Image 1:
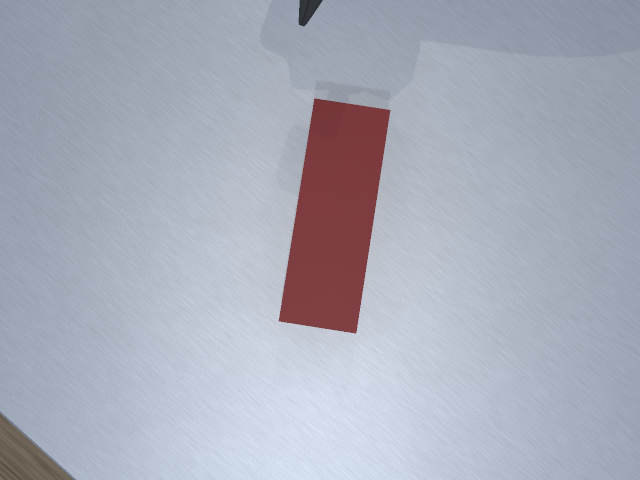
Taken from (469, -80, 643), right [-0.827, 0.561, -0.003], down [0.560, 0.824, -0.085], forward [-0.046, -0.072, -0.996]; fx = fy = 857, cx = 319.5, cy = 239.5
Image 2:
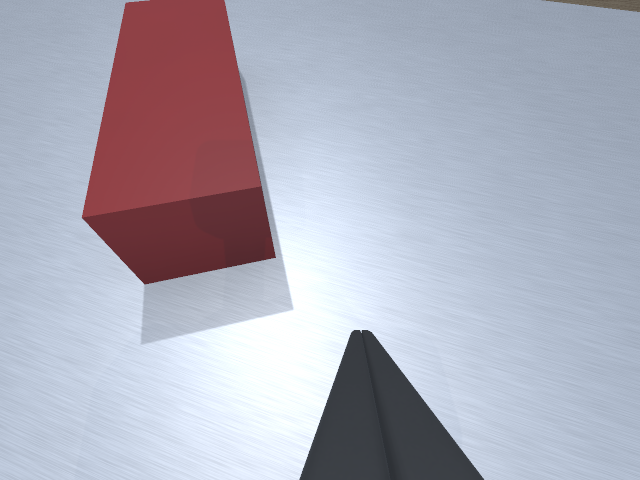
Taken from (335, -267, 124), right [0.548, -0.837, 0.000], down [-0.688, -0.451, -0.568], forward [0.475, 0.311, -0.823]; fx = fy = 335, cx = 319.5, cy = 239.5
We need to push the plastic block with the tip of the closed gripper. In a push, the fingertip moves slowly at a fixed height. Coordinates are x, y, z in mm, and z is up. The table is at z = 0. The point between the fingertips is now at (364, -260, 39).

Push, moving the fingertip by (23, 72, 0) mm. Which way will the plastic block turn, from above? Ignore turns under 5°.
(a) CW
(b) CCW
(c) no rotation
c
